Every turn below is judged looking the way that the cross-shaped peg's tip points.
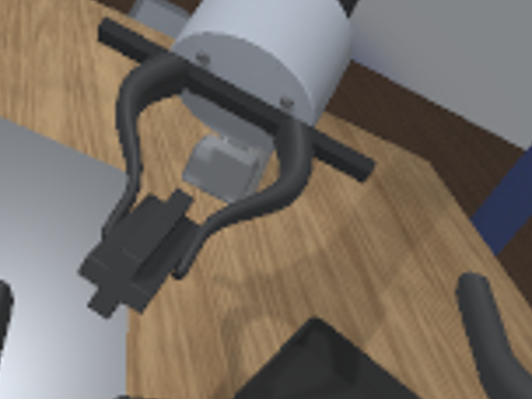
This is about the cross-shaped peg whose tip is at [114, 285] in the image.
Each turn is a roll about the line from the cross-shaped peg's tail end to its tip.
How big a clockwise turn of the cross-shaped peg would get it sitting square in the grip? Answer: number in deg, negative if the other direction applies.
5
